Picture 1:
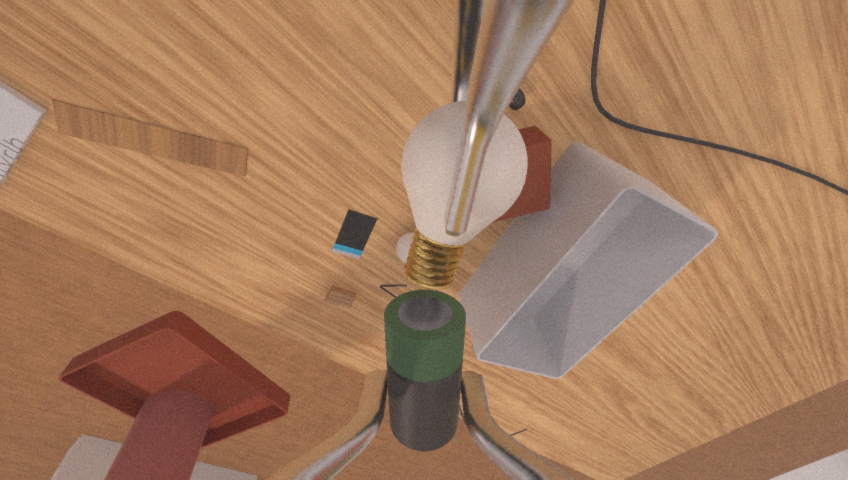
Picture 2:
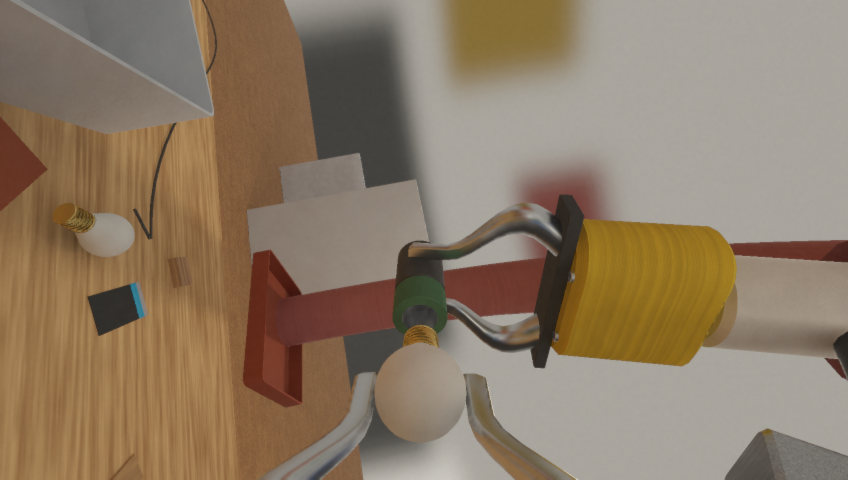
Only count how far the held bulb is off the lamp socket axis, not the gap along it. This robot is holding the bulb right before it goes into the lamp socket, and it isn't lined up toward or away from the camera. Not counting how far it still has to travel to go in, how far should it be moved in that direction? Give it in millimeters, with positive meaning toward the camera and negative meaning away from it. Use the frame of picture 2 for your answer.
-0.7 mm
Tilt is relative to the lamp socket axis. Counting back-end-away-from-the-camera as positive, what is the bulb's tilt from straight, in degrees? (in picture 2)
-15 degrees
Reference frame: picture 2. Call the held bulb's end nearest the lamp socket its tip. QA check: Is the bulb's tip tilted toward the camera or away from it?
The tip is tilted 15° away from the camera.
